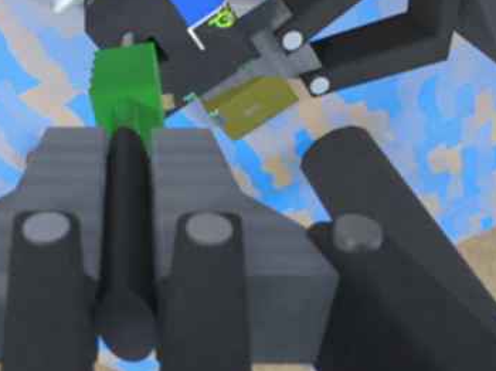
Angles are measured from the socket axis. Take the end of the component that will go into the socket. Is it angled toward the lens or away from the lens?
Away from the lens
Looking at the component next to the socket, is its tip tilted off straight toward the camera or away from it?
Its tip is tilted off away from the camera.
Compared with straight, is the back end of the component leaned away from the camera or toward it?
Toward the camera
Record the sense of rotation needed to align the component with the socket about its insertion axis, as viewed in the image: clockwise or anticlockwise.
anticlockwise
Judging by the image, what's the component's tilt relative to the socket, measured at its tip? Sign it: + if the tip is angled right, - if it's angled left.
4.4°
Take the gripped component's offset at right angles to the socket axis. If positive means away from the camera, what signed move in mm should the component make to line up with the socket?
+3 mm
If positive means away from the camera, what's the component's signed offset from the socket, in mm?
-3 mm
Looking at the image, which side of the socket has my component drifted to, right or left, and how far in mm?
Left, 5 mm
